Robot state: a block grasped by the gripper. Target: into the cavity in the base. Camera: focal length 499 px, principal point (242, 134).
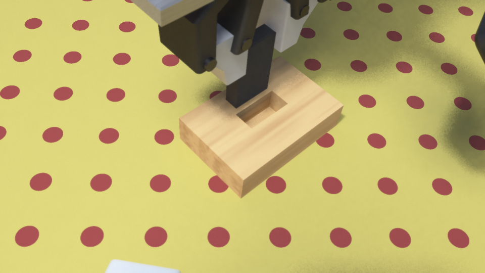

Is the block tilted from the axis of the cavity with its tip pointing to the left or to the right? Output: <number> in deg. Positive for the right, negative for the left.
0

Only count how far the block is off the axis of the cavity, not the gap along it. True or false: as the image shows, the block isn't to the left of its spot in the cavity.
False

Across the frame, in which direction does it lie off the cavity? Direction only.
left
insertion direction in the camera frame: [-0.07, 0.61, 0.79]
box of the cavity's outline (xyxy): [235, 90, 287, 128]
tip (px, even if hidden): (246, 95)
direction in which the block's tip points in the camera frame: [-0.07, 0.61, 0.79]

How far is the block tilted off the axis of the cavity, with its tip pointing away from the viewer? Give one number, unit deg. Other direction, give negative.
0

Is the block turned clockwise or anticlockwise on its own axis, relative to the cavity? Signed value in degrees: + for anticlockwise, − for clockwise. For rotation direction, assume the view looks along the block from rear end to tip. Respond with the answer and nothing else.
0
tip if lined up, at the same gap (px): (262, 108)
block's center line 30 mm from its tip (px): (252, 39)
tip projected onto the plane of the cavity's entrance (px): (246, 95)
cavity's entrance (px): (262, 109)
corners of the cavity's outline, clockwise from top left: (235, 114), (272, 90), (287, 103), (251, 128)

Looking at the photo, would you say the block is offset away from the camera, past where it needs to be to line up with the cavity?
Yes

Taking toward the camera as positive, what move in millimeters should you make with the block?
6.3 mm
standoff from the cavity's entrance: 0.1 mm
